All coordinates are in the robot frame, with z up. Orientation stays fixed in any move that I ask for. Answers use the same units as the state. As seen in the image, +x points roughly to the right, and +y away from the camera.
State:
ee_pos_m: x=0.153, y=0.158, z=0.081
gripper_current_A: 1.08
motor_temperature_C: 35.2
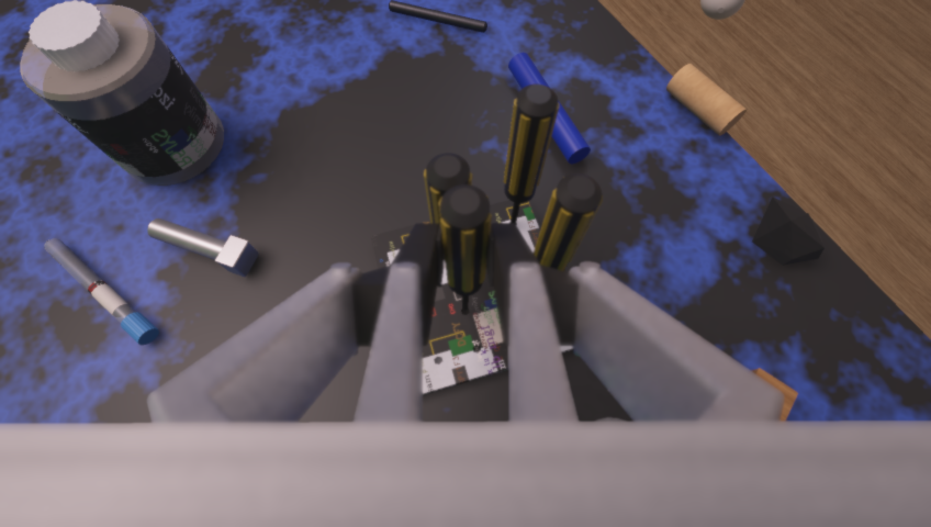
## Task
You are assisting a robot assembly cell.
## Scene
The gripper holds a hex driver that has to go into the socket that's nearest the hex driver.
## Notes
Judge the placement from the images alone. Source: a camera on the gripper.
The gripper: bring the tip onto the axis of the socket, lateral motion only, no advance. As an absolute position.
x=0.153, y=0.158, z=0.081
